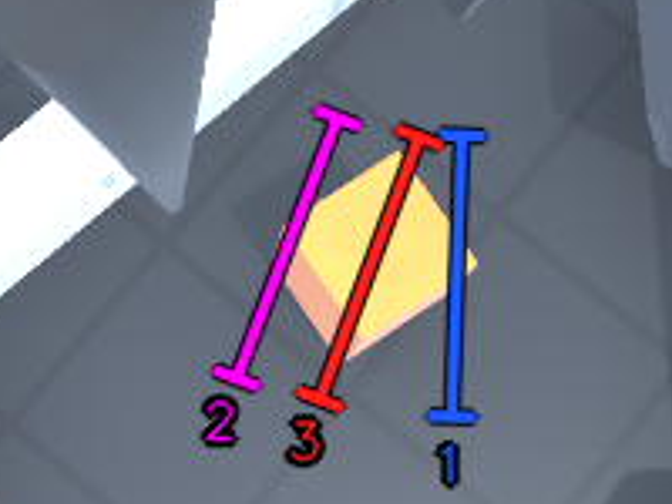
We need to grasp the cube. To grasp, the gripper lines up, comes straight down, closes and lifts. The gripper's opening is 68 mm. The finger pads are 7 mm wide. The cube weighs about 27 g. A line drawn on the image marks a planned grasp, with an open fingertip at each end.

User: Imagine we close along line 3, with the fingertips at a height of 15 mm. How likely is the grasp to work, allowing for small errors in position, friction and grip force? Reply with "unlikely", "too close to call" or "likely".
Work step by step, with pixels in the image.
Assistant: Open fingertips: (319, 399) and (419, 137)
Way in: clear.
The fingers overlap it by 16 mm from their tips.
Width at the pads: 42 mm
Once gripped, the pads press on it about 10° from head-on.
Weight: about 27 g
Center of mass: (368, 263), 1 mm horizontally from the middle of where it's gripped
The pads can hold that.
Answer: likely
